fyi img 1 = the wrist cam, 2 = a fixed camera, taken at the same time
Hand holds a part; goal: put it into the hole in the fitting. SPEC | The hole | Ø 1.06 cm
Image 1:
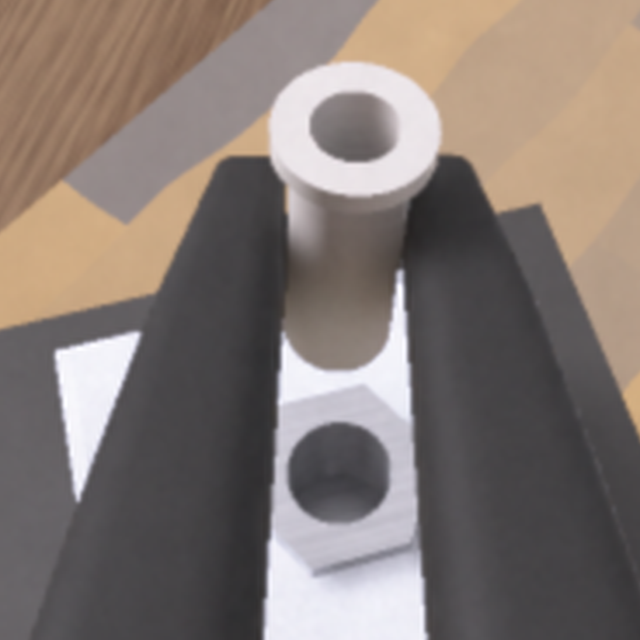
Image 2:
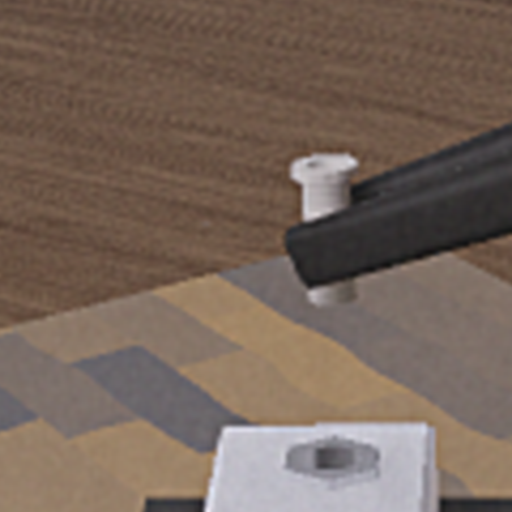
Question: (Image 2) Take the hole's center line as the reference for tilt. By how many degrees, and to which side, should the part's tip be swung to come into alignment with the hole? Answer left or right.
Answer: 2 degrees, left
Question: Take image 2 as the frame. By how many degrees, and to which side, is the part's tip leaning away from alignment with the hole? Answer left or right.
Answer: 2 degrees, right
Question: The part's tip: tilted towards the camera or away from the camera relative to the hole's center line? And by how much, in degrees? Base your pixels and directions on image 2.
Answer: 4° towards
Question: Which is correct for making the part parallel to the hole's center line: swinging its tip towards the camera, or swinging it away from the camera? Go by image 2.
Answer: away
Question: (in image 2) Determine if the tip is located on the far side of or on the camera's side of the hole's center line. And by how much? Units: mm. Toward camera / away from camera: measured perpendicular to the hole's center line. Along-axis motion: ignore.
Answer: 1 mm to the camera's side
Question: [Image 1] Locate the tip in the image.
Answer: (337, 324)
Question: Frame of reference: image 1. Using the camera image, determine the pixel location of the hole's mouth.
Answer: (339, 472)
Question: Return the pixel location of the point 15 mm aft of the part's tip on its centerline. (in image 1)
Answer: (347, 217)
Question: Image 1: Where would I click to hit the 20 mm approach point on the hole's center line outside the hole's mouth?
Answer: (338, 379)
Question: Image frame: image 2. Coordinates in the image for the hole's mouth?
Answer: (331, 458)
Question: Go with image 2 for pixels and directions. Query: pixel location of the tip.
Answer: (333, 297)
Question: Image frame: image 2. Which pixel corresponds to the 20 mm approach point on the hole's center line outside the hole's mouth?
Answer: (327, 360)
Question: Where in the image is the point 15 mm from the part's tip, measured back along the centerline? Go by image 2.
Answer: (328, 220)
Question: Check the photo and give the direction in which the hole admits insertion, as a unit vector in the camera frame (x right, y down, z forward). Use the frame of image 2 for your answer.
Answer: [0.05, 0.94, 0.34]
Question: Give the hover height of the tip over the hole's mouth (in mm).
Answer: 33
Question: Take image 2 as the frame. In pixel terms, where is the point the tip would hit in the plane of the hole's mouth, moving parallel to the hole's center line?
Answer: (339, 459)
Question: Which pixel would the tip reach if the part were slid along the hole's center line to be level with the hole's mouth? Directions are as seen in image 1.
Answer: (338, 488)
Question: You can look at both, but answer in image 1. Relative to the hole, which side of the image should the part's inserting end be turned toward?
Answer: Right
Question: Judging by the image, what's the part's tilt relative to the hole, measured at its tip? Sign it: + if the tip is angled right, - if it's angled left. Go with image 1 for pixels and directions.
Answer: -3°
